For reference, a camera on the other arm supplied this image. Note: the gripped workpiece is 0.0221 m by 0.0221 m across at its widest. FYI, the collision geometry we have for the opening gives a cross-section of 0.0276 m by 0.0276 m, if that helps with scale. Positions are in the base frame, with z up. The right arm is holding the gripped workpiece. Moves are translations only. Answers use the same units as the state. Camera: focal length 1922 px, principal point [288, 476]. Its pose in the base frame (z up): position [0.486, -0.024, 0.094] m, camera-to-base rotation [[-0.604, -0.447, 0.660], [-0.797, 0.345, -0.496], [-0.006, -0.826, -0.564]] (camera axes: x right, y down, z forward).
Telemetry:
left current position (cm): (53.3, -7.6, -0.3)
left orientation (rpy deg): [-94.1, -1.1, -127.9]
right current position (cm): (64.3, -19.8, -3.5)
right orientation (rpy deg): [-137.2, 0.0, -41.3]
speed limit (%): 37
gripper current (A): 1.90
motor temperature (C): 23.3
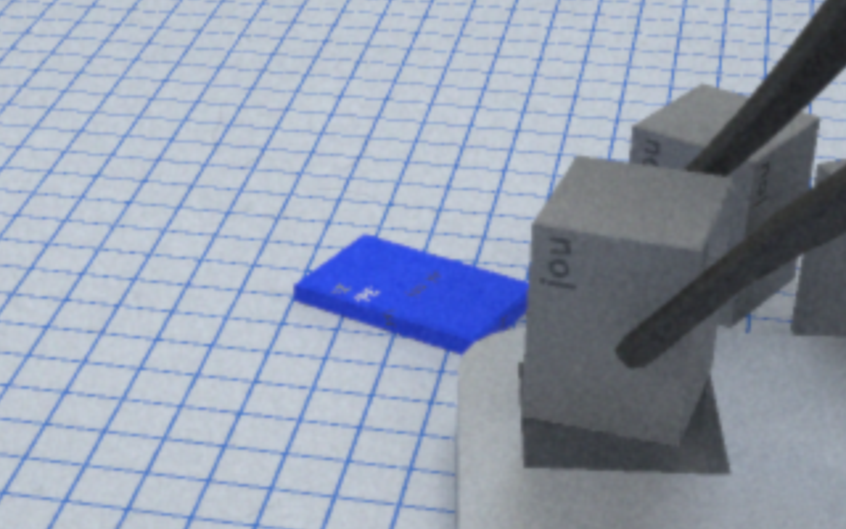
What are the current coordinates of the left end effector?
(53.3, -7.6, -0.3)
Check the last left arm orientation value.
[-94.1, -1.1, -127.9]
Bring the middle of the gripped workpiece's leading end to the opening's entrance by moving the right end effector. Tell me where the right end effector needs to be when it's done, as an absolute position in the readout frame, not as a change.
(63.9, -19.4, -3.5)
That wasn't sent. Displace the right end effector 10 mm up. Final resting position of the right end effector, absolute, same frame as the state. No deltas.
(64.3, -19.8, -2.5)
